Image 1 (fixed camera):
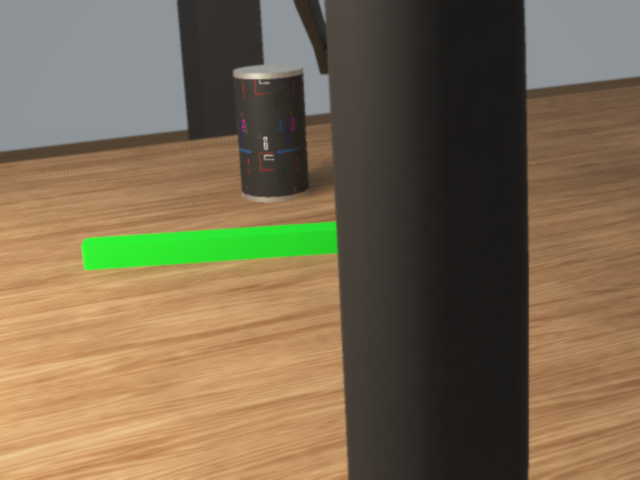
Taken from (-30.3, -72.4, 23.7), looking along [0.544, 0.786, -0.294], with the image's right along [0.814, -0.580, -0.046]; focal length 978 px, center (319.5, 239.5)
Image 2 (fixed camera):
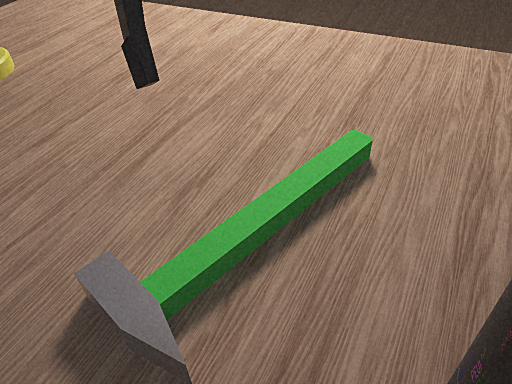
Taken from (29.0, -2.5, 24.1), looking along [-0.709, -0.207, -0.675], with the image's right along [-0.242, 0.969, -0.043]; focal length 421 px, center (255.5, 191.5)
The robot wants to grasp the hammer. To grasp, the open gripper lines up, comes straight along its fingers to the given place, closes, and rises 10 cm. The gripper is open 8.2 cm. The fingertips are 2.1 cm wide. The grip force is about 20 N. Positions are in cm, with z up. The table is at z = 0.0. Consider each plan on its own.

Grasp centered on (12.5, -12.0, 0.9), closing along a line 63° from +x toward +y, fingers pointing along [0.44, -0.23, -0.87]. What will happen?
It's held firmly, and lifts cleanly.

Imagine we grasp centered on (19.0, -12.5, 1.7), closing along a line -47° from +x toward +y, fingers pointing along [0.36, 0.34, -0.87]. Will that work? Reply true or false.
true

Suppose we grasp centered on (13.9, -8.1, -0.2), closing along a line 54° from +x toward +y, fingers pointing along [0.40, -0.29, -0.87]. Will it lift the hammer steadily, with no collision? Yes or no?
No

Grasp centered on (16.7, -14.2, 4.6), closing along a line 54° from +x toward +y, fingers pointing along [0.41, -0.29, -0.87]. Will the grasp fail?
Yes.

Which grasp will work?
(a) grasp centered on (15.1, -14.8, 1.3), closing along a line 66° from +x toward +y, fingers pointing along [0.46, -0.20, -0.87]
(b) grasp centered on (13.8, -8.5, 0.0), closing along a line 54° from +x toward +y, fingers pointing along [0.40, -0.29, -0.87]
(a)

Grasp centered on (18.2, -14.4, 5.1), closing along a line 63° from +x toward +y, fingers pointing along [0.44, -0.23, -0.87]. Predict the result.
The fingers miss it, and close on air.

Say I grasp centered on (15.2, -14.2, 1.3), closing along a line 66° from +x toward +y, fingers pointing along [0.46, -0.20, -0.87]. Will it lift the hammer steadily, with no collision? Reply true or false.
true

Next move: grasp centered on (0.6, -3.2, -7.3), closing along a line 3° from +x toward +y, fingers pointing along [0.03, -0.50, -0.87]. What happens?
A finger hits the table on the way in.
